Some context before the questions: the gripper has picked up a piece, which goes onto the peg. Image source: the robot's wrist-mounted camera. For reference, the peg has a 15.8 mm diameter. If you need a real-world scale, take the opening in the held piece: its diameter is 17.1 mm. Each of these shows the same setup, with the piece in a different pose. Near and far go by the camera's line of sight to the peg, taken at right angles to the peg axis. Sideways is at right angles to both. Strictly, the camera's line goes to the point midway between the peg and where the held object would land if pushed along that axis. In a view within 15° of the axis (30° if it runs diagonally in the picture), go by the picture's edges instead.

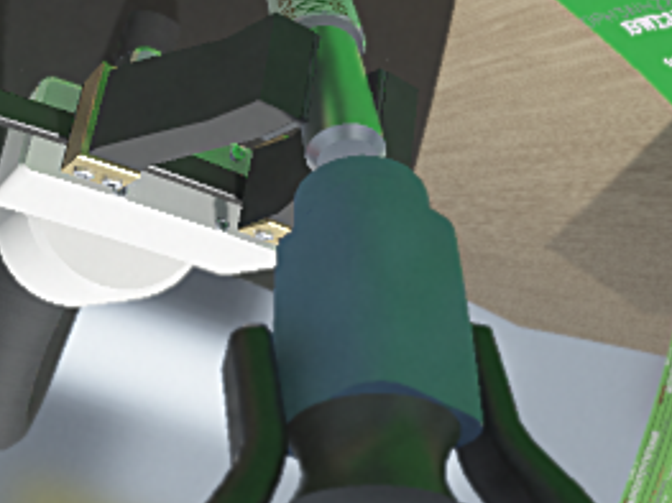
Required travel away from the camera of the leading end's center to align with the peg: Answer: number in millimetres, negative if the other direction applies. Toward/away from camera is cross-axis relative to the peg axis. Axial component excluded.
2
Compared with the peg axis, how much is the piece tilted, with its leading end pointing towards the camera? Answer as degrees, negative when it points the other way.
-6
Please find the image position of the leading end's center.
(361, 205)
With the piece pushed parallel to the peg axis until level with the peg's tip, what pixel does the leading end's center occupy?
(350, 151)

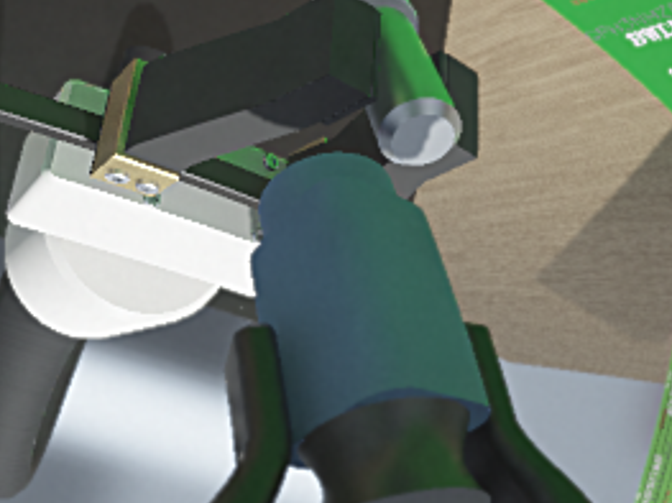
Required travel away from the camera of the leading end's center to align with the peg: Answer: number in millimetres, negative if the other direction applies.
-1
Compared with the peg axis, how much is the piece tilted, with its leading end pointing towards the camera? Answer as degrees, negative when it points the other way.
2
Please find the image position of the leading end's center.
(326, 202)
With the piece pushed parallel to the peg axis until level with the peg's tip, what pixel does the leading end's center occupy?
(320, 175)

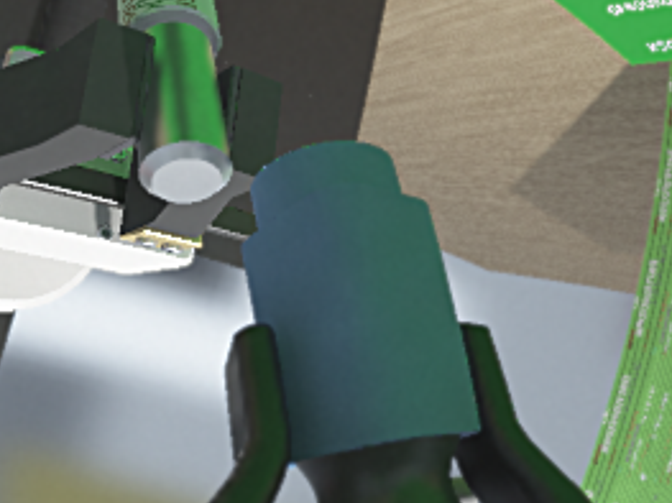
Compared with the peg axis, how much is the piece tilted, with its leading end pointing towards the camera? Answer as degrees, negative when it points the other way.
11
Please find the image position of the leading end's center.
(322, 178)
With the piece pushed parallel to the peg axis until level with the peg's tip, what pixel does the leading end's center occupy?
(318, 164)
